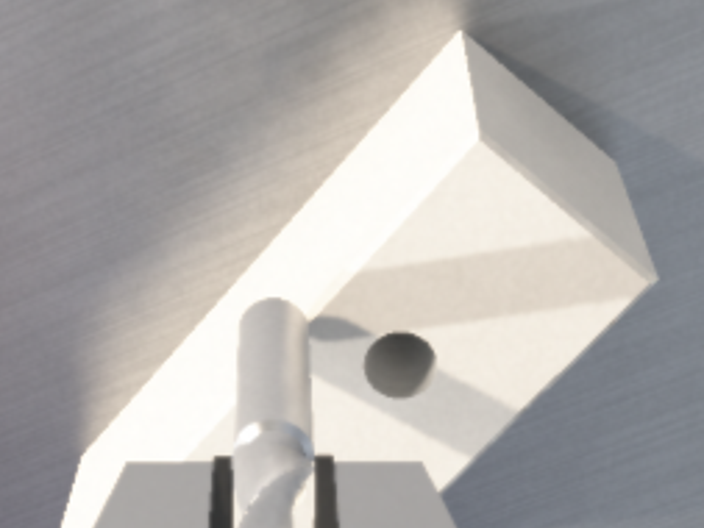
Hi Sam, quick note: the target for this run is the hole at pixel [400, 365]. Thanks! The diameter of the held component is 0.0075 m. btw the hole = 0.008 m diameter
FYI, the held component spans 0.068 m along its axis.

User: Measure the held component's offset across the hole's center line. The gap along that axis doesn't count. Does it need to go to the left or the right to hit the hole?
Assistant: right

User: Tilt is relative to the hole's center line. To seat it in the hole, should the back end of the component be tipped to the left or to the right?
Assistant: left

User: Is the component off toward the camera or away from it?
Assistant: toward

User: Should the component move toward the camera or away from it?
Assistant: away
